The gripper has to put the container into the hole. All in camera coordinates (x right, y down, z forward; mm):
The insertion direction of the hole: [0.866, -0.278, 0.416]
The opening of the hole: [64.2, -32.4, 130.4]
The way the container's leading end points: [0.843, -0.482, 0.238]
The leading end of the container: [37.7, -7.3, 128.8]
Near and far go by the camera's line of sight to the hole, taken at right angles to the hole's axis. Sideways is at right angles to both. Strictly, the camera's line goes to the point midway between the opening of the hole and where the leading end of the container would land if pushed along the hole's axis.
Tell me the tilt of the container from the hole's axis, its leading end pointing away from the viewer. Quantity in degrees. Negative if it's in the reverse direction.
-10
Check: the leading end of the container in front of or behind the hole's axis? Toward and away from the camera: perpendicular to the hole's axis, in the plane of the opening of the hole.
behind
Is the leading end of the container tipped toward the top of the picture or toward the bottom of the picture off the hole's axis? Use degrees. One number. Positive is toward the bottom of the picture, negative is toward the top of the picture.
-12
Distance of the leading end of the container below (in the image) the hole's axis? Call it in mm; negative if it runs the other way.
+16.2
